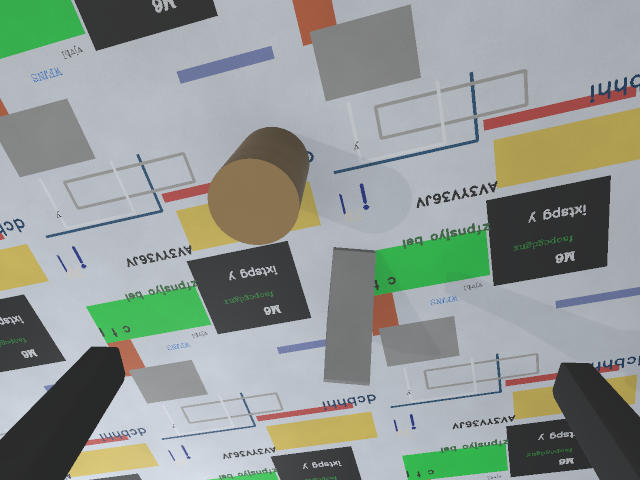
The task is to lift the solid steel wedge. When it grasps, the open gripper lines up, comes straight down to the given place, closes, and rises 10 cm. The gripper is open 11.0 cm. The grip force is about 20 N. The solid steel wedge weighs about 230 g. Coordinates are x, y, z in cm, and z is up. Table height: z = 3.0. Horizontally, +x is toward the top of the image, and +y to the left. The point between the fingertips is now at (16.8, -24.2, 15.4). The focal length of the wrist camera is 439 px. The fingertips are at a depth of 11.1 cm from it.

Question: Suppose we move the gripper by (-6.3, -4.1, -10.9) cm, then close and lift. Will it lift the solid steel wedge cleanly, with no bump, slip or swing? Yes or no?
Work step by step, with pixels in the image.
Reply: Open fingertips: (311, 315) and (518, 322)
Their height above the table: 1.5 cm
Way in: clear.
The fingers overlap it by 2.6 cm from their tips.
Width at the pads: 2.2 cm
Once gripped, the pads press on it head-on.
Weight: about 230 g
Center of mass: (349, 316), 0.2 cm horizontally from the middle of where it's gripped
The pads can hold that.
Answer: Yes

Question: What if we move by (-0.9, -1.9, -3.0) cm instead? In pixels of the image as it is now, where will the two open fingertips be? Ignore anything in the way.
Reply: (227, 323) and (571, 333)

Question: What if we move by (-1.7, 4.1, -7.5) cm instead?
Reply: (115, 268) and (371, 275)
